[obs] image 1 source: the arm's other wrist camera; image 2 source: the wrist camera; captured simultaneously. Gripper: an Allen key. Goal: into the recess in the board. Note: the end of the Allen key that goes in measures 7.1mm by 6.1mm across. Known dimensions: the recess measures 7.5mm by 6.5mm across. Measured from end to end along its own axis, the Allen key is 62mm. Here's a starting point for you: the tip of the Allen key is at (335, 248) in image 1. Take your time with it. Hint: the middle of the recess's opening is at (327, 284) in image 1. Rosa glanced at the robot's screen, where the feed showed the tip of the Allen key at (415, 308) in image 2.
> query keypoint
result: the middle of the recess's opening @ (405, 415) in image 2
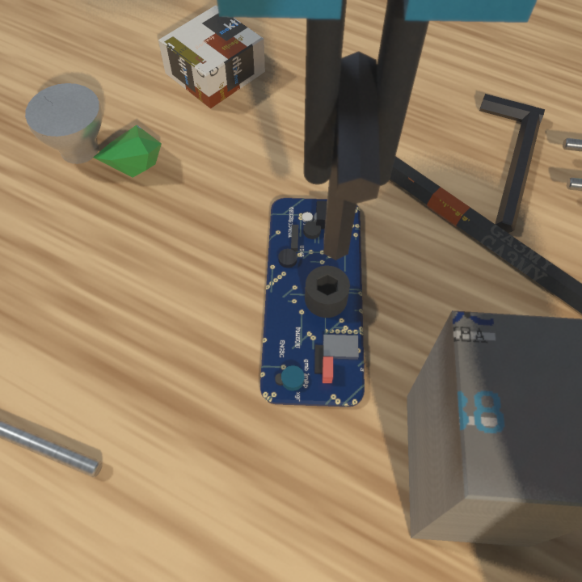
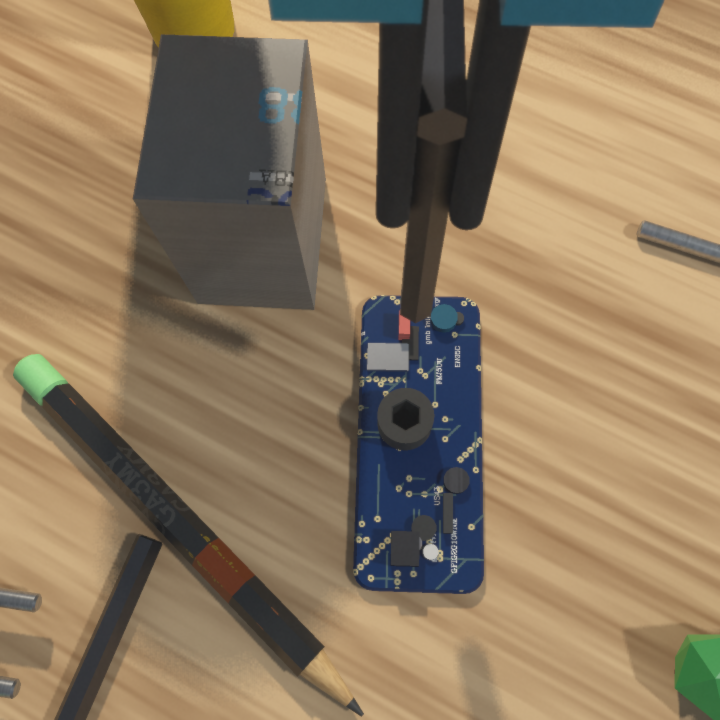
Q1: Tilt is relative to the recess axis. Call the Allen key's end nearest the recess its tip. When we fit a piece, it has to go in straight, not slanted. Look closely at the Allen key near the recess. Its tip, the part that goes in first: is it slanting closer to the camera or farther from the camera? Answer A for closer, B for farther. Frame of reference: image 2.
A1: A
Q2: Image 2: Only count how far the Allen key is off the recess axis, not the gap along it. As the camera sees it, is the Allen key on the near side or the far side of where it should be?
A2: the far side
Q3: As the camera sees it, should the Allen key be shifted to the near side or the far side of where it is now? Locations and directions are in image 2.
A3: the near side
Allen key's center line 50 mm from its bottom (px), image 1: (352, 117)
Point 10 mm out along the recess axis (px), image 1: (329, 268)
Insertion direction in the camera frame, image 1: [-0.01, 0.48, 0.87]
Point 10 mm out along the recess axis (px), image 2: (407, 405)
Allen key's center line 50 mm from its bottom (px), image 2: (436, 147)
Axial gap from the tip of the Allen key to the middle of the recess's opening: 40.4 mm
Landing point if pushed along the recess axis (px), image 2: (408, 366)
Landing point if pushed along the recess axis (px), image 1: (326, 320)
